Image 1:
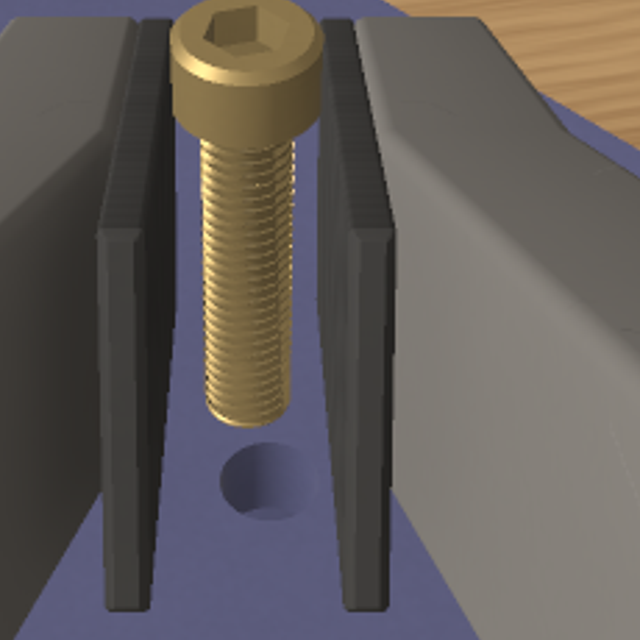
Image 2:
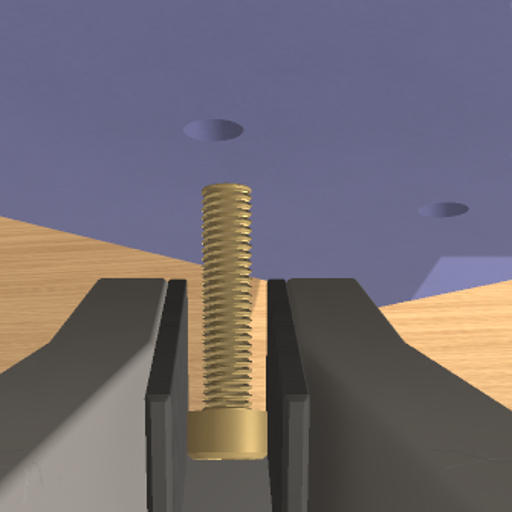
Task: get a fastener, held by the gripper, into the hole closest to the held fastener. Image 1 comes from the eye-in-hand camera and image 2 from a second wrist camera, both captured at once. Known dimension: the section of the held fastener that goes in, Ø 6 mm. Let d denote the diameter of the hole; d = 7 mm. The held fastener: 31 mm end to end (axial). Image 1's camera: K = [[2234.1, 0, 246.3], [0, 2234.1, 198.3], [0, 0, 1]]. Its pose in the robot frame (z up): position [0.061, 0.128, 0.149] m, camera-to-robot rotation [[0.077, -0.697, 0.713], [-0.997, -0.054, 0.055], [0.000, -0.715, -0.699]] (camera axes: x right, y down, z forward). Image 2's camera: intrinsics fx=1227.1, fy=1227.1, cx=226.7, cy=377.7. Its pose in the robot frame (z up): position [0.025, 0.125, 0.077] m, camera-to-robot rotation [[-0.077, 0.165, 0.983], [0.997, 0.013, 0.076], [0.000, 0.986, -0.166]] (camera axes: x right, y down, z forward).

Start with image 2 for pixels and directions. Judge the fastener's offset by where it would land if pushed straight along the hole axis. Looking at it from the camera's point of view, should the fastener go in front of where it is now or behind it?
front

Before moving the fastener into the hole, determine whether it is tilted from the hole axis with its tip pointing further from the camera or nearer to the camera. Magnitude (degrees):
4° nearer

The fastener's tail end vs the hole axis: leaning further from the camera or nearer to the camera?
Further

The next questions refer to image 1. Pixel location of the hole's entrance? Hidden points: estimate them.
(269, 481)

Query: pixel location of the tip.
(247, 399)

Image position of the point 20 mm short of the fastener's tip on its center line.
(247, 176)

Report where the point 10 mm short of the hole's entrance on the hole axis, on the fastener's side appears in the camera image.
(270, 387)

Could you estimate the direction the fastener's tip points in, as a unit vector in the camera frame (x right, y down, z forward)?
[0.00, 0.76, 0.65]

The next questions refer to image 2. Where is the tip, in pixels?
(226, 188)

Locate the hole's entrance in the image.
(213, 130)

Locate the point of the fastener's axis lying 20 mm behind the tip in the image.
(227, 360)

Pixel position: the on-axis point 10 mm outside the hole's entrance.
(213, 213)

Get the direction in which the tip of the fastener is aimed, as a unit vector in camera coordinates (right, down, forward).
[0.00, -1.00, 0.10]

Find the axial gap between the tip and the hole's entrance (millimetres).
6.3

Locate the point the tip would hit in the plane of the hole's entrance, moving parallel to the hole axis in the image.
(226, 136)

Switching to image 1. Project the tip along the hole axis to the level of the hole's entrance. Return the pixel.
(247, 457)

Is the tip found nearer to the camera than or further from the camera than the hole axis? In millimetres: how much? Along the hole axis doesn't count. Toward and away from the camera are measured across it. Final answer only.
2.1 mm further

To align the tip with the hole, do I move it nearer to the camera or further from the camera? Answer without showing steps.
Nearer

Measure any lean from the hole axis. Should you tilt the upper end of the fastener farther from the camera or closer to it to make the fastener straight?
closer

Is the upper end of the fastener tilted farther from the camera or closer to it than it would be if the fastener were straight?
farther
